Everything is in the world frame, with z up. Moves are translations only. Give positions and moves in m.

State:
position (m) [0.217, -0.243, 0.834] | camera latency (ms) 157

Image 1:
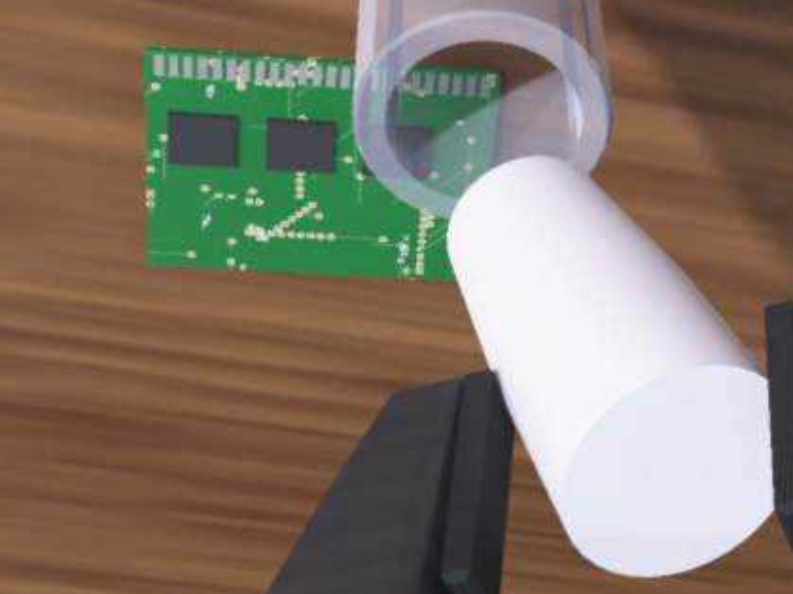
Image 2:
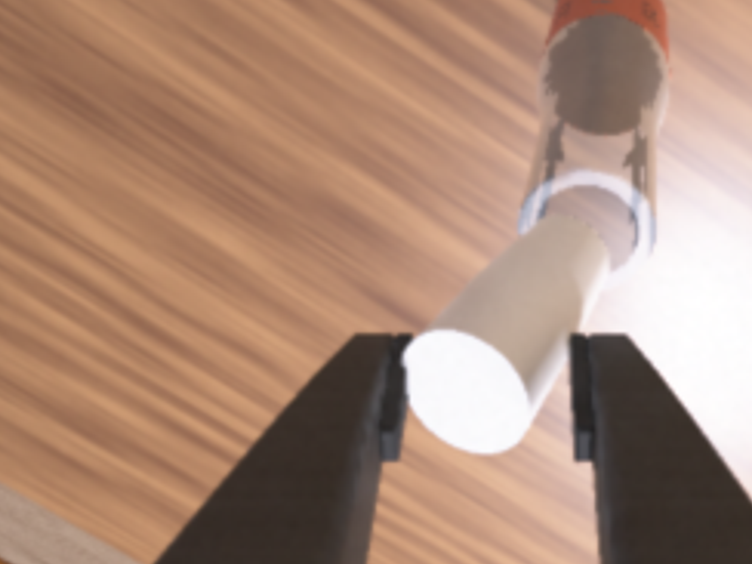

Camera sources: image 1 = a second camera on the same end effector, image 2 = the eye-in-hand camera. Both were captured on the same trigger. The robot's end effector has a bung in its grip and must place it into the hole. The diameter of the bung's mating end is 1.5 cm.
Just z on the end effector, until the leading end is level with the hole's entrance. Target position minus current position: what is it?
[0.000, 0.000, -0.011]
